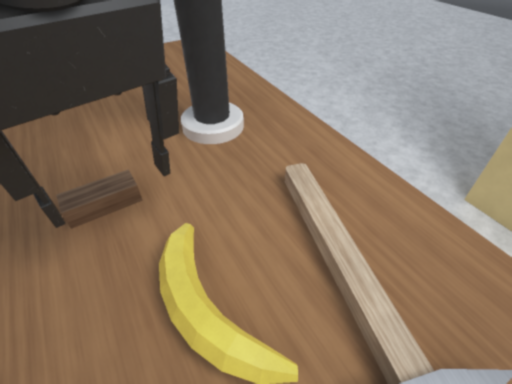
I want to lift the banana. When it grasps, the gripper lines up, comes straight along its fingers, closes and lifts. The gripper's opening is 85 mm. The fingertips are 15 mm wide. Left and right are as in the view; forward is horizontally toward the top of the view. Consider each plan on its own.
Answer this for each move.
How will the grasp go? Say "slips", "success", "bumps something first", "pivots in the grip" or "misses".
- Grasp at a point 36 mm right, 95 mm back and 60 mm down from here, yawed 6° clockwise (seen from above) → bumps something first
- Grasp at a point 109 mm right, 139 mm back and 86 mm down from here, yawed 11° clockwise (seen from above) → bumps something first
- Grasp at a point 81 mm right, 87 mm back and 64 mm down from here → success
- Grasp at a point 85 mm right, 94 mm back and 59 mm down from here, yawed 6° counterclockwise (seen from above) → success
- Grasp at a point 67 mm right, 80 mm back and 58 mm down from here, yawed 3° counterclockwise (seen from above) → success
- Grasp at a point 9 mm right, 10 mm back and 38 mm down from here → misses
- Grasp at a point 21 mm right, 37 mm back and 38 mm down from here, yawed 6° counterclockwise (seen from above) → misses
